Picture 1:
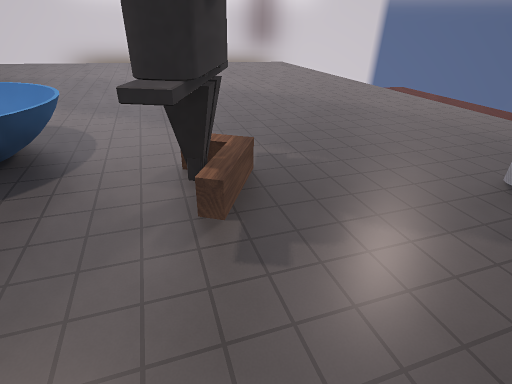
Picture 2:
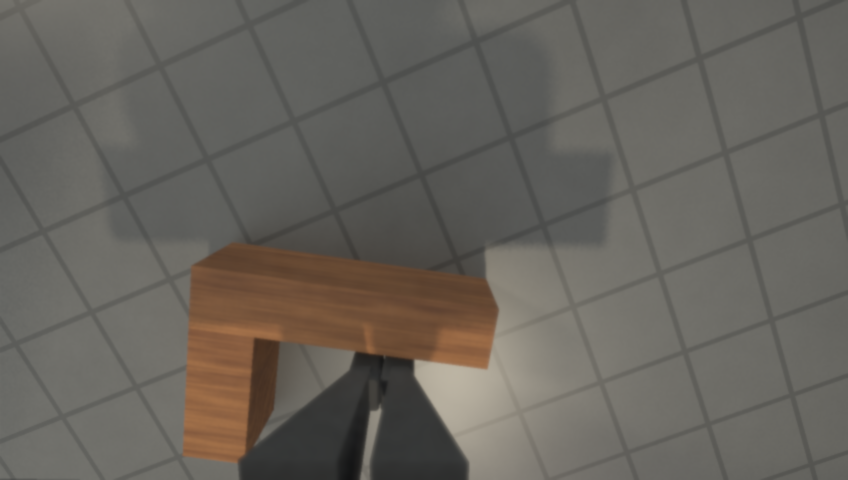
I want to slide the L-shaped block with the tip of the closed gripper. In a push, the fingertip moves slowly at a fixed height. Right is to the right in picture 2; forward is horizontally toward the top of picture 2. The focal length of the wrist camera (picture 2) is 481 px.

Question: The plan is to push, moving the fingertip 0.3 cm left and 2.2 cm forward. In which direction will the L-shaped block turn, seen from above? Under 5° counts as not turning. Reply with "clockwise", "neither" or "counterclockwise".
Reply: counterclockwise

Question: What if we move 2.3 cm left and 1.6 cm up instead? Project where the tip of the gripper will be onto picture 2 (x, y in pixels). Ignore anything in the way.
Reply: [279, 398]

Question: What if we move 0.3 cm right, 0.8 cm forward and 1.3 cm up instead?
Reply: [394, 360]

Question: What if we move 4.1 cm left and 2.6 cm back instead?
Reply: [240, 451]

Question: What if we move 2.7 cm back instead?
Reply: [386, 454]
